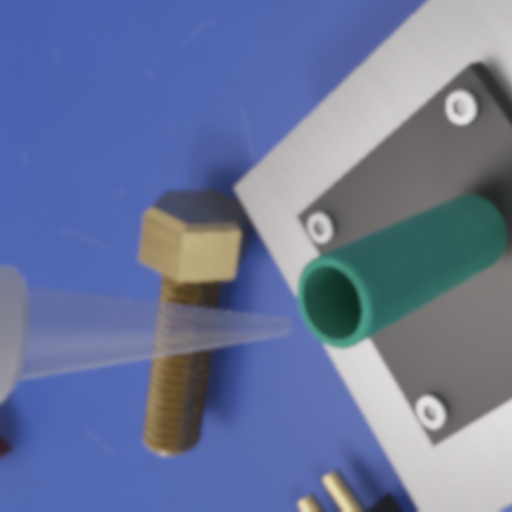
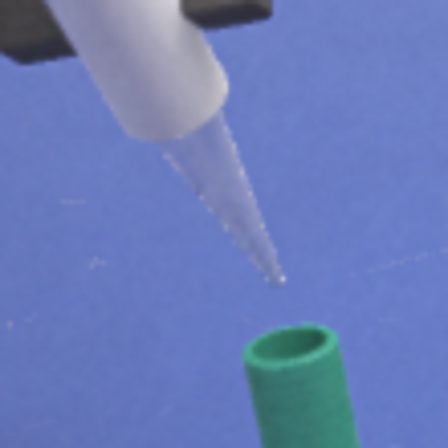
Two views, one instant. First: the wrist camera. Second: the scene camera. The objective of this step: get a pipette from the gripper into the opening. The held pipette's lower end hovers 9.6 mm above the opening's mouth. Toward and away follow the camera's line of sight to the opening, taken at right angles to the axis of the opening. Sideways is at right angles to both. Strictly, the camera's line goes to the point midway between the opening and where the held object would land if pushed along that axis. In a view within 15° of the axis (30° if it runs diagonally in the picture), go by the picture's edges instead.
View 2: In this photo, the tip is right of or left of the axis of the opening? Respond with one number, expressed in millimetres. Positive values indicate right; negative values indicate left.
0
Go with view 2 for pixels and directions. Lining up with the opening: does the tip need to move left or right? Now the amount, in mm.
0 mm
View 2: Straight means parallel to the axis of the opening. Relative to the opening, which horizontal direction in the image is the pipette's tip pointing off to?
Right
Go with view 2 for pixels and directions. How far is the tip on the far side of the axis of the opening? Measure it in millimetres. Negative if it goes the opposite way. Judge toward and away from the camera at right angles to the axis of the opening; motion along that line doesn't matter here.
0
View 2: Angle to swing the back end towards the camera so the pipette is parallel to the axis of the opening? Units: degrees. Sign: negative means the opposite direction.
-21
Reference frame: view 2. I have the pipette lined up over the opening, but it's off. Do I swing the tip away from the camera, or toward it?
Toward the camera.
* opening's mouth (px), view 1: (331, 302)
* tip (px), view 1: (287, 326)
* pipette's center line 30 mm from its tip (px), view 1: (60, 331)
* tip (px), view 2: (277, 282)
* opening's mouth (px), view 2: (289, 344)
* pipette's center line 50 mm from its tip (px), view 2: (129, 24)
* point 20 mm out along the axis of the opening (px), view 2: (262, 214)
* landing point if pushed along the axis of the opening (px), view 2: (290, 343)
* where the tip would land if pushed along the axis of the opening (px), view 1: (332, 304)
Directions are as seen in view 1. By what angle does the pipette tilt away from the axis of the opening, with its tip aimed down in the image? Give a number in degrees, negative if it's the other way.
21
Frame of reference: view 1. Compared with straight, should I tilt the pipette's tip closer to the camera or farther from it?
Farther from the camera.
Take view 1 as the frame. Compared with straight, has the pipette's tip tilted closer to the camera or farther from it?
Closer to the camera.
